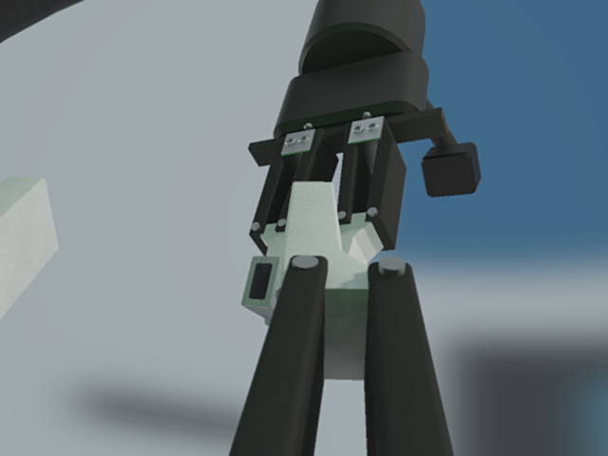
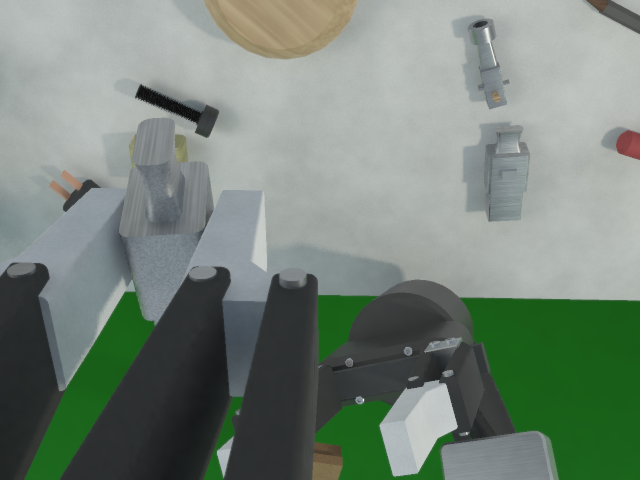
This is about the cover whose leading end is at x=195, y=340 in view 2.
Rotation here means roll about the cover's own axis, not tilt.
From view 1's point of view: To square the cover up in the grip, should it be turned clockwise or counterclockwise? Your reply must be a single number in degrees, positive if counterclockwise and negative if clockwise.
8

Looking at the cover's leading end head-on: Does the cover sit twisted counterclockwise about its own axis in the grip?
No

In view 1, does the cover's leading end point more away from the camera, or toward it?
Toward

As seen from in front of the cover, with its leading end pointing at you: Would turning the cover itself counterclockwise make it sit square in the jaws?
Yes
